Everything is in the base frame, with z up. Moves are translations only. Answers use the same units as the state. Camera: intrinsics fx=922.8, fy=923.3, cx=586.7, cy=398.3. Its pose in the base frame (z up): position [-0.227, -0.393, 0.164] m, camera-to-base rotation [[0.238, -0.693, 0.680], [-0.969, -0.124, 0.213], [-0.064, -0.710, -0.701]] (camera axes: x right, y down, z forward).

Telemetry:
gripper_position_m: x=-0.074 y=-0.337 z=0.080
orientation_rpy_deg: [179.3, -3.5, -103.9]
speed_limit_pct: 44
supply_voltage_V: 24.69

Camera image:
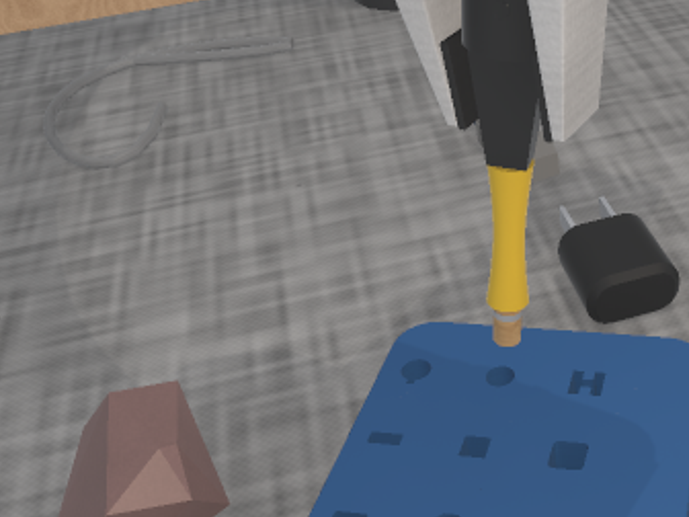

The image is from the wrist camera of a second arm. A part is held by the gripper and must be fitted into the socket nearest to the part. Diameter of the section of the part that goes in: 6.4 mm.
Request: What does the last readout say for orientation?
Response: [179.3, -3.5, -103.9]
